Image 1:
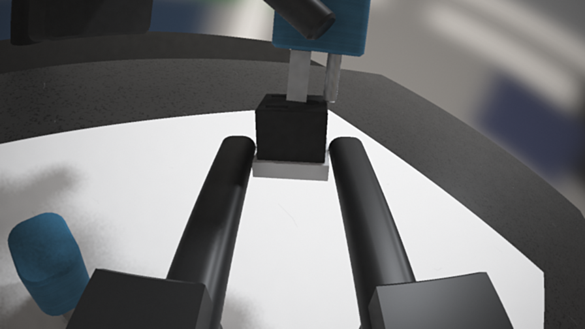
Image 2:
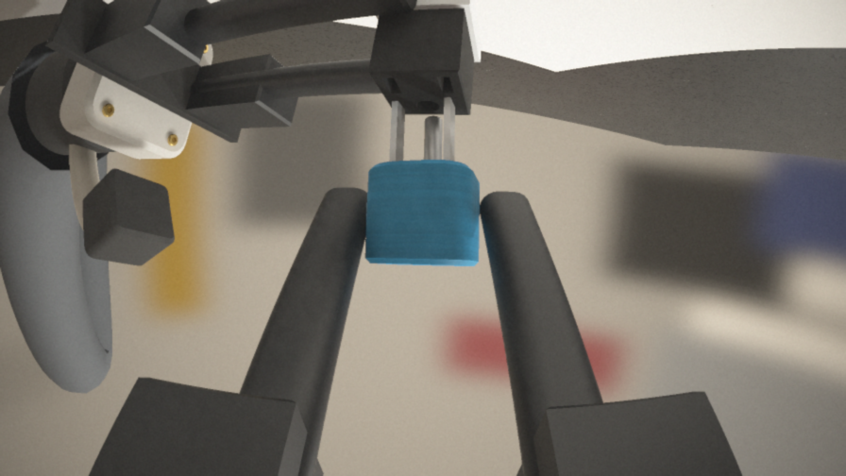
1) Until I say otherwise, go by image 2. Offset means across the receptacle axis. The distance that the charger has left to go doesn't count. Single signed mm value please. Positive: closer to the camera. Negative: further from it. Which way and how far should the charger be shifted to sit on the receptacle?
6

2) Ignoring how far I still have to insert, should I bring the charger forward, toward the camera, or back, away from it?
I should bring it forward.

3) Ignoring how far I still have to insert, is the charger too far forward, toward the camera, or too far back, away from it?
It's too far back.

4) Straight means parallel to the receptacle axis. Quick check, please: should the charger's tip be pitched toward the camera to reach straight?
No

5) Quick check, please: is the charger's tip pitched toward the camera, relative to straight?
Yes

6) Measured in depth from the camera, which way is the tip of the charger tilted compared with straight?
Toward the camera

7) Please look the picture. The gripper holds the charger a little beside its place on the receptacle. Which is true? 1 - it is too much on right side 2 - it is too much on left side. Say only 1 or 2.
1

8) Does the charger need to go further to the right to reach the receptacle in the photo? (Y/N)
N

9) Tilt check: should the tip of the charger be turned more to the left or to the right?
right

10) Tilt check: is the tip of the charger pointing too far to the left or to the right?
left
